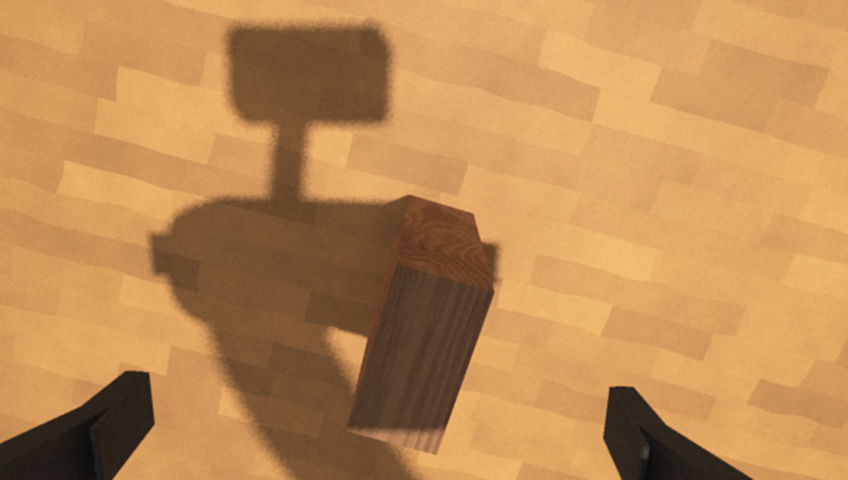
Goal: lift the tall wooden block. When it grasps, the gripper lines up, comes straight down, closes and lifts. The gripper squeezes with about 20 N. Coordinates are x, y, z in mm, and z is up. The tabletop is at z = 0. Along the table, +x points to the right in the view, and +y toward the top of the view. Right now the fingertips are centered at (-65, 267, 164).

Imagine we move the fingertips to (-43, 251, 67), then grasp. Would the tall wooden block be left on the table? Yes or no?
No
